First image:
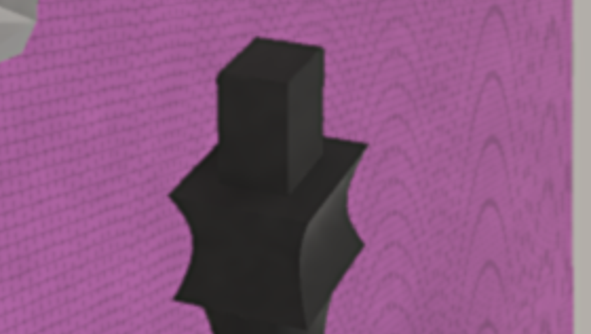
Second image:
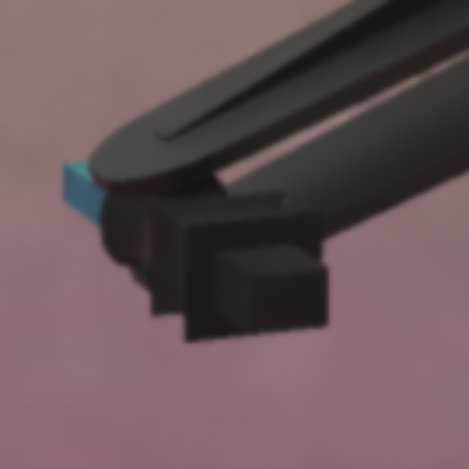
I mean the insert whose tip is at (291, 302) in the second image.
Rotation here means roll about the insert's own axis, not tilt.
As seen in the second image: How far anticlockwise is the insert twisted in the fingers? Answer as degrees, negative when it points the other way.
-22
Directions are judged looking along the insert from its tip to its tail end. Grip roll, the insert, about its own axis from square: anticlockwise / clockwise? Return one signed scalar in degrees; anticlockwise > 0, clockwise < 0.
-22
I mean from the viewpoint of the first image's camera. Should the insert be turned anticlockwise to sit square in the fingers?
yes
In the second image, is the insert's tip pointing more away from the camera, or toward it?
toward
